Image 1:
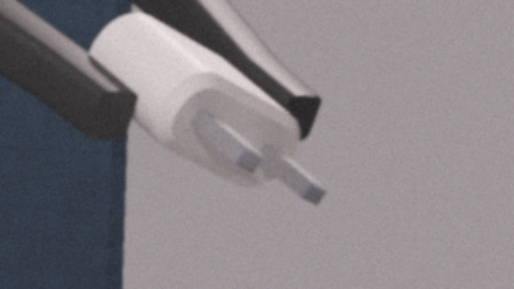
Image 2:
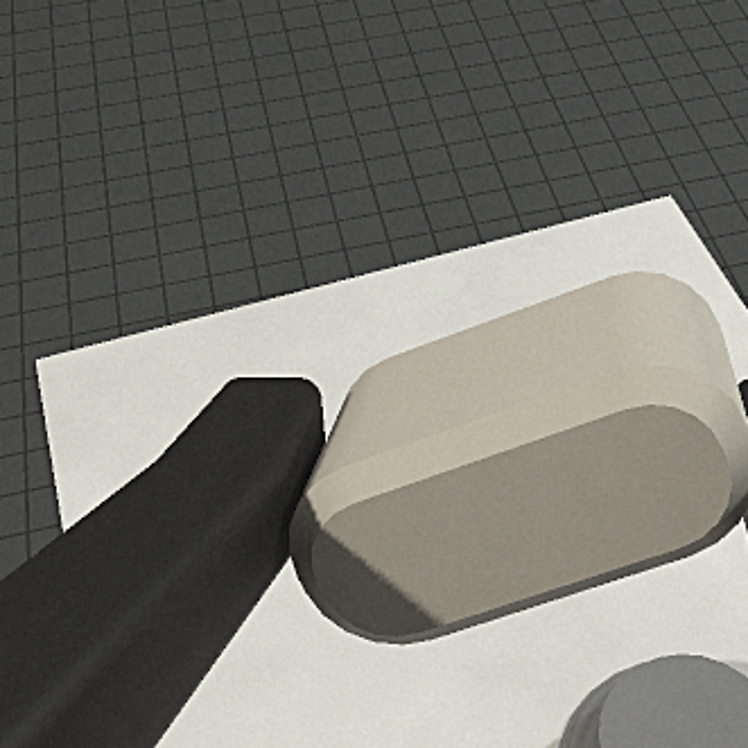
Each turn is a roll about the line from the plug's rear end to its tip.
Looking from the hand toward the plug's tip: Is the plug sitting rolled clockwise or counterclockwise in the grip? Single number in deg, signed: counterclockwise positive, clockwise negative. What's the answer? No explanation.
+21
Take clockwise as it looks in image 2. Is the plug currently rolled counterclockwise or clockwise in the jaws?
Counterclockwise
